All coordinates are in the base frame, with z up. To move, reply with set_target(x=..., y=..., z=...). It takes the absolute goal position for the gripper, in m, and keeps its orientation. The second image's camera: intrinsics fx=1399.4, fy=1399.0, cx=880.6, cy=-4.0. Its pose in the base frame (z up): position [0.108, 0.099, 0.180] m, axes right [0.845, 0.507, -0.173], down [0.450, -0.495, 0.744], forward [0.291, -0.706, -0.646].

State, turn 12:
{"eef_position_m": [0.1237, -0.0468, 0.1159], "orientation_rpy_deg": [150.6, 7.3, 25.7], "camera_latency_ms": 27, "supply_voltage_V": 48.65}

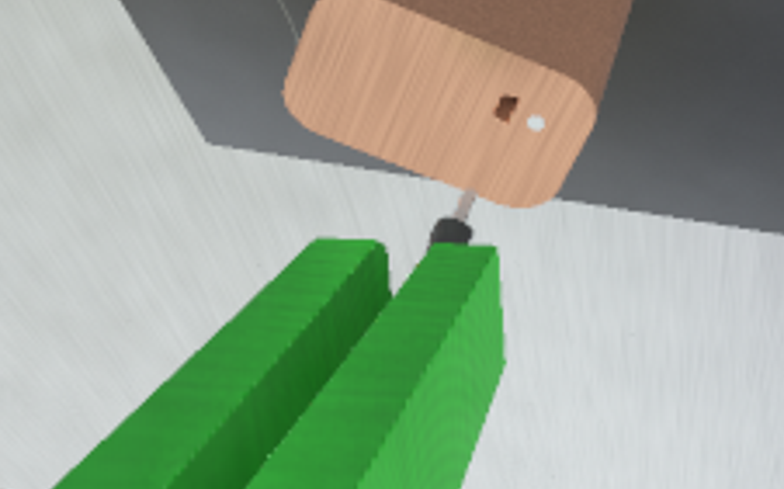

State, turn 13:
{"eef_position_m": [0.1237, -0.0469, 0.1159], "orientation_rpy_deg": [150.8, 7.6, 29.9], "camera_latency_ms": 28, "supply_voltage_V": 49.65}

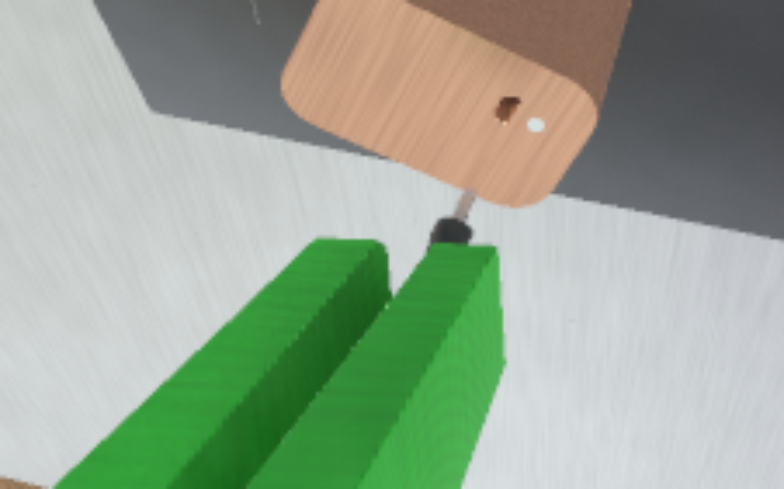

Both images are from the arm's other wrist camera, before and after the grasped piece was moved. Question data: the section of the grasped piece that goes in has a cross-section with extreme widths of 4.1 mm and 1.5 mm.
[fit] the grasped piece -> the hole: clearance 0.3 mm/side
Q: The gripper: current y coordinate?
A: -0.0469 m
